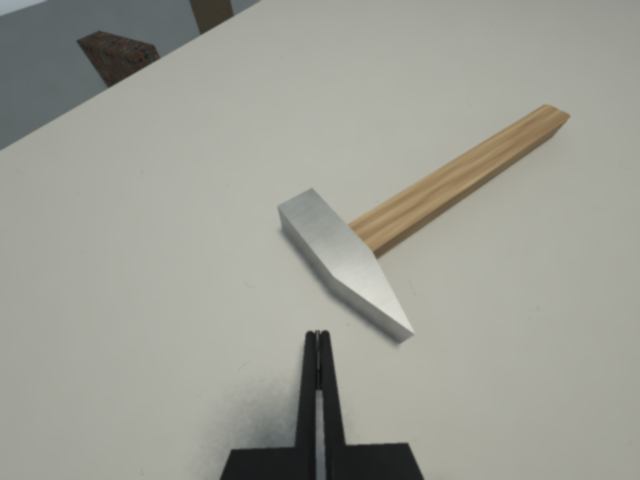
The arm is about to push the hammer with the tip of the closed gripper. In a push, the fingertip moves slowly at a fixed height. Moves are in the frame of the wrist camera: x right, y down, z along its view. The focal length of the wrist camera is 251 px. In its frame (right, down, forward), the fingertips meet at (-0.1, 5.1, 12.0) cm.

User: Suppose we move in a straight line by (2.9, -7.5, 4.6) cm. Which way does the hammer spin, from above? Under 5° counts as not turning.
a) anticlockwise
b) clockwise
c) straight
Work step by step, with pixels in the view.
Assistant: The push goes from (317, 347) to (363, 203).
In the view, it goes mostly up.
The center of mass is at (355, 239).
The push's line passes through the center of mass.
Pushing up, through the center of mass, slides it with almost no turn.
Answer: c
